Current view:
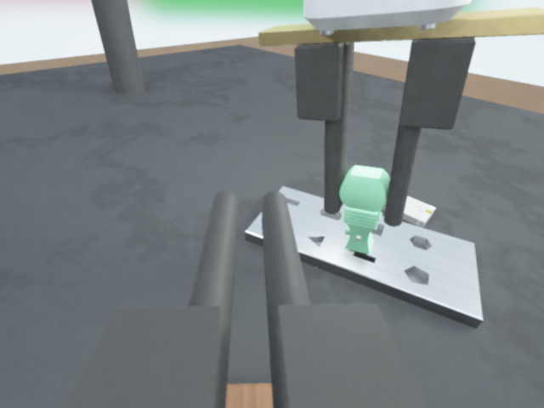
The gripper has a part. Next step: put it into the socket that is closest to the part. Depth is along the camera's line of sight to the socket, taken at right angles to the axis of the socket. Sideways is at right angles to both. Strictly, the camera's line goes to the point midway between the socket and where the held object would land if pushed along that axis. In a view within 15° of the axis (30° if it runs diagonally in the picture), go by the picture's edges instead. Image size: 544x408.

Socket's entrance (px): (364, 256)
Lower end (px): (358, 250)
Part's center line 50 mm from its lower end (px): (365, 185)
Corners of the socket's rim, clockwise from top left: (355, 251), (375, 258), (373, 262), (353, 255)
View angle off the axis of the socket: 46 deg
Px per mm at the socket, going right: 1.7
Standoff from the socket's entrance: 1.2 mm
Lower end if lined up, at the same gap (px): (364, 255)
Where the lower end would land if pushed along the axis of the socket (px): (358, 252)
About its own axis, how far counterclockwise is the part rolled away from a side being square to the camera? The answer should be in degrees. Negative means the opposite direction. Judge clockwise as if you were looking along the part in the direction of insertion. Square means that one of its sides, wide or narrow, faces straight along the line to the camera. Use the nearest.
-8
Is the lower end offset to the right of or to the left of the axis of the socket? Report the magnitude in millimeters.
Left, 4.5 mm
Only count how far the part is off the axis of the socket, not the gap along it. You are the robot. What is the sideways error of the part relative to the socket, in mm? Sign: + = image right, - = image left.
-4.5 mm
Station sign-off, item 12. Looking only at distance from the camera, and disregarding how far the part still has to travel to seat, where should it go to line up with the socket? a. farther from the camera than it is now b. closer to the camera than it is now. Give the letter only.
b
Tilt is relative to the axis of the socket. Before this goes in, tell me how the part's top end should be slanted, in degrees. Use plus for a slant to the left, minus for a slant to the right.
-8°
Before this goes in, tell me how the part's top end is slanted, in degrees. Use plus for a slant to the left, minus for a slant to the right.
+8°
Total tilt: 8 deg
